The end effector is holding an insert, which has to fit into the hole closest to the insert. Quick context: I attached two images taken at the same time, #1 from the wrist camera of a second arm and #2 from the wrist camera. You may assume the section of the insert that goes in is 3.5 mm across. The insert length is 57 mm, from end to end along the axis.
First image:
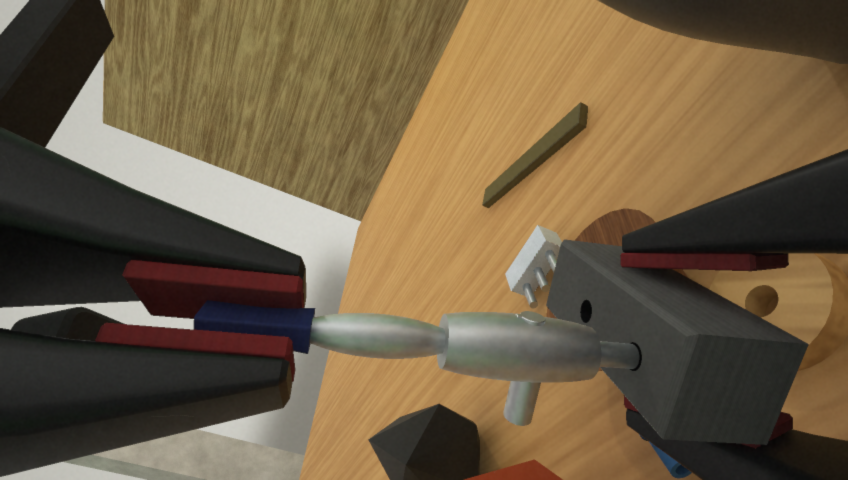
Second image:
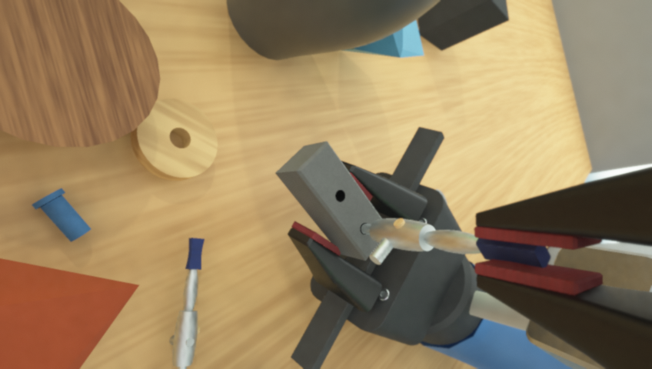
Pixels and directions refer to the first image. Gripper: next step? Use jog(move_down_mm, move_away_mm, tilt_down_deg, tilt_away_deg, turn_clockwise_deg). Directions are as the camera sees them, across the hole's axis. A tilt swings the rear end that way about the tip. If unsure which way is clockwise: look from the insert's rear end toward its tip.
jog(0.0, 0.0, 0, 0, 0)
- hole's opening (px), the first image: [633, 356]
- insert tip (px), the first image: [632, 356]
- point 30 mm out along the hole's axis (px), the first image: [424, 339]
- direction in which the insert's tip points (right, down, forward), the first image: [0.98, 0.11, 0.15]
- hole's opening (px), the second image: [364, 228]
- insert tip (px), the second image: [364, 228]
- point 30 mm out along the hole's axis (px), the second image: [435, 238]
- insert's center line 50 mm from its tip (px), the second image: [507, 249]
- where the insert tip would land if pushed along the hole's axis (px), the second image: [364, 228]
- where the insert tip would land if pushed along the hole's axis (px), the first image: [633, 356]
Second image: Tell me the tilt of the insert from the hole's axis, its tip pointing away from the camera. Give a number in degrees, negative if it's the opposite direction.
0
